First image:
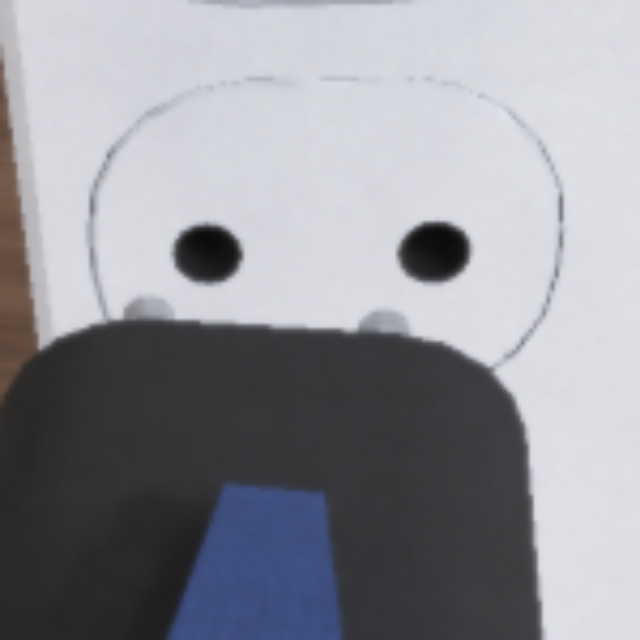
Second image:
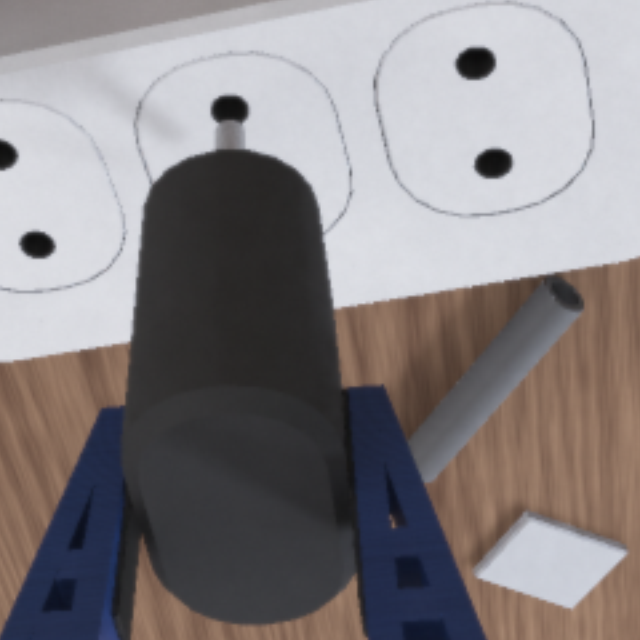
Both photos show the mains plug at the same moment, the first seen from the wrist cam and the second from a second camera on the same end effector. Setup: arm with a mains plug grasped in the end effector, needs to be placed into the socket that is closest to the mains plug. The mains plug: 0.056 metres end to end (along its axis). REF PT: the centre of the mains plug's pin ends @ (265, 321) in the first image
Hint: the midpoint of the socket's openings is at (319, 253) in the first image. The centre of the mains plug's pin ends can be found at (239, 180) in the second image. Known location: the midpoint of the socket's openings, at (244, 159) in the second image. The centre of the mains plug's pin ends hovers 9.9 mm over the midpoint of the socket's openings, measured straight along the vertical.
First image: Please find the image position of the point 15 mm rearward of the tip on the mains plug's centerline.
(258, 437)

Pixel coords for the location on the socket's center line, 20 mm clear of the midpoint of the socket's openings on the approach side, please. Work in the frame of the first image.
(303, 402)

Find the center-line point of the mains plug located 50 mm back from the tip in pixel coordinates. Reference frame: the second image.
(243, 479)

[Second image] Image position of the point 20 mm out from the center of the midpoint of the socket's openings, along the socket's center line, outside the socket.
(243, 246)

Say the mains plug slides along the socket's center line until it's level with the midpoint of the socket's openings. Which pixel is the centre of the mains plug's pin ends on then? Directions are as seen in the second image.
(240, 140)

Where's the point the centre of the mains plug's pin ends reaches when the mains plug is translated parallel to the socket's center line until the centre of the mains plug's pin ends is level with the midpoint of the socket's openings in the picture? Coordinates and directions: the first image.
(275, 251)

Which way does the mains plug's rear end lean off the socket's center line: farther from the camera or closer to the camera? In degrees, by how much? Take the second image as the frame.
Farther, 2 degrees

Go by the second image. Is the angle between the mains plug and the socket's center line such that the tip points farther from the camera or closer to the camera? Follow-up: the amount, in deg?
Closer, 2 degrees

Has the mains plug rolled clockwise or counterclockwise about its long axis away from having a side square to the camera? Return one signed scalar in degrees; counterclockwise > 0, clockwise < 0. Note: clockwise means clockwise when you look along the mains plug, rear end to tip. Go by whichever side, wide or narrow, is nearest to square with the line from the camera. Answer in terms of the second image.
8

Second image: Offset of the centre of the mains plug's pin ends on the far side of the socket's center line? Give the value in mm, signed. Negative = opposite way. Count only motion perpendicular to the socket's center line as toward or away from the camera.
-3.7

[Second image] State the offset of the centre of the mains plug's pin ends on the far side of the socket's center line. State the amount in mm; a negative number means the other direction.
-3.7

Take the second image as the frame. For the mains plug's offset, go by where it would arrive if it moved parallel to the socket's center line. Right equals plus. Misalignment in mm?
-0.7 mm

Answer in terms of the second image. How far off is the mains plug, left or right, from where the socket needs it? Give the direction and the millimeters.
0.7 mm left

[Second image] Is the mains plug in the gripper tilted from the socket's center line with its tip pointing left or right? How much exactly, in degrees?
Left, 1 degree

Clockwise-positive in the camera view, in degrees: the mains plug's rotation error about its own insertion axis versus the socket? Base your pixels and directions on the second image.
6°

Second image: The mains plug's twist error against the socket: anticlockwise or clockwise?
The twist error is clockwise.
